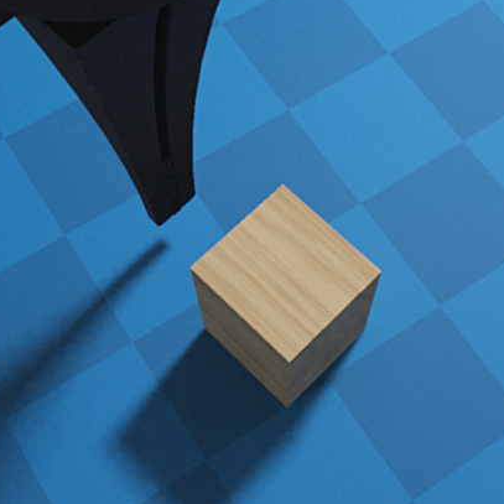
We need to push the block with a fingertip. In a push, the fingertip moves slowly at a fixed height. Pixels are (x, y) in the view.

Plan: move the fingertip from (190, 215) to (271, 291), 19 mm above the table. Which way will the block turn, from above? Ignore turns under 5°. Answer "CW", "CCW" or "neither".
neither
